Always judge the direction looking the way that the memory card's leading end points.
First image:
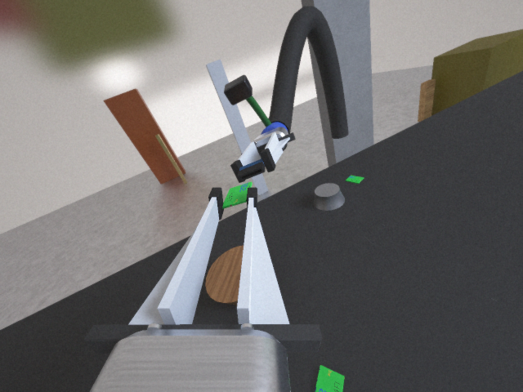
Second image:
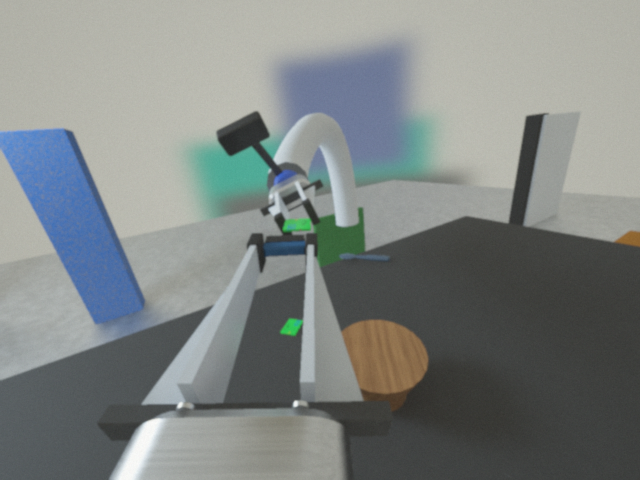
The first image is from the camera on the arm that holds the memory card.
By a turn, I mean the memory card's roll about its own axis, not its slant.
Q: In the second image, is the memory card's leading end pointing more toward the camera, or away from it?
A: Toward
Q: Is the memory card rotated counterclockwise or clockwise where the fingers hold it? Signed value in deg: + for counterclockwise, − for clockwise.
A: +23
